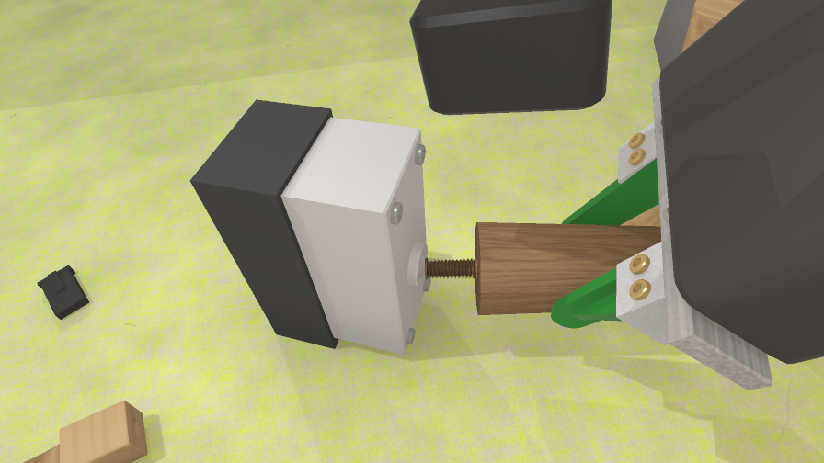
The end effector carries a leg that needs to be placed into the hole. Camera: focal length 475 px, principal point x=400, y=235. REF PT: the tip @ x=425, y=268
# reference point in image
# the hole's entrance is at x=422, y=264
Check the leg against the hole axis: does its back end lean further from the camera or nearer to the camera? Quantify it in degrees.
further, 7 degrees

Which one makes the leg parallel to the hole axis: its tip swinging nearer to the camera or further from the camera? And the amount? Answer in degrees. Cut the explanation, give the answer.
further, 7 degrees

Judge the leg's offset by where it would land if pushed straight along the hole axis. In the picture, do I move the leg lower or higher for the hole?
Move it higher in the picture.

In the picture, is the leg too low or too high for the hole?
It's too low in the picture.

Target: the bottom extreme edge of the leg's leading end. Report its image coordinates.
x=425, y=279

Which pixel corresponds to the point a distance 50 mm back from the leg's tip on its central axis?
x=572, y=267

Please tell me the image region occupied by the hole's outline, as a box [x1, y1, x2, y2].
[418, 251, 425, 277]

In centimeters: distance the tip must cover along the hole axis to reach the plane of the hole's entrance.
0.1 cm

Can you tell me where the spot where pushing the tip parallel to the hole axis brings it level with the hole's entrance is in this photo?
x=422, y=268

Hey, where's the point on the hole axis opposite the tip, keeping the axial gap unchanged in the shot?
x=425, y=265

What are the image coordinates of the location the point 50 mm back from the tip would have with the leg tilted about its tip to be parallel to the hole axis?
x=573, y=298
